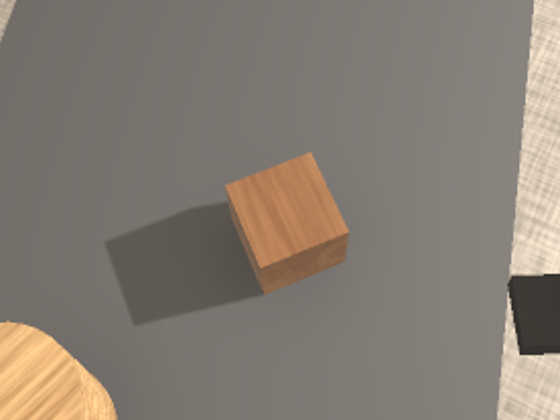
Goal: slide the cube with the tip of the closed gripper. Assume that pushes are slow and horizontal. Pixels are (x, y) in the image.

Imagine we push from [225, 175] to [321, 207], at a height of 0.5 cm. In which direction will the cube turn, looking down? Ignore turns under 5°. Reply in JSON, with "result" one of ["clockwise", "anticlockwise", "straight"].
{"result": "clockwise"}
